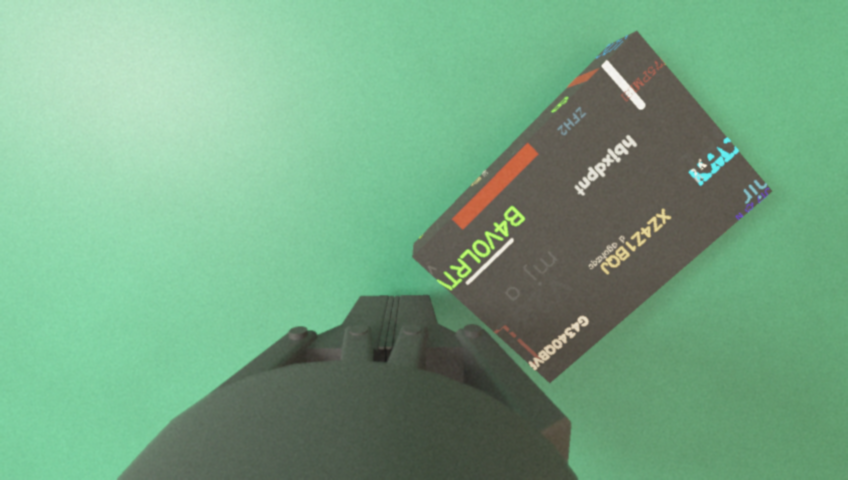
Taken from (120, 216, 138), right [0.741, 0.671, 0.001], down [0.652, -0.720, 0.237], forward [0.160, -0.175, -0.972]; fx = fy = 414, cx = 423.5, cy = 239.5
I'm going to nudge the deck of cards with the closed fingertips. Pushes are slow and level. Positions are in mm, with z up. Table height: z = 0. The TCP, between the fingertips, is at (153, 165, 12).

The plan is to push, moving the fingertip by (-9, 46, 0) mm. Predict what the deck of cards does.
It slides, and turns clockwise by about 30° (seen from above).

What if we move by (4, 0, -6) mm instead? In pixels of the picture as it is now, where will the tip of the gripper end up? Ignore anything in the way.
(404, 324)

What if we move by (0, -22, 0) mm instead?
(352, 369)

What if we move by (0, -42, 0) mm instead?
(315, 407)

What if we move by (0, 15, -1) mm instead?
(426, 292)

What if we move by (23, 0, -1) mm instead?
(446, 365)
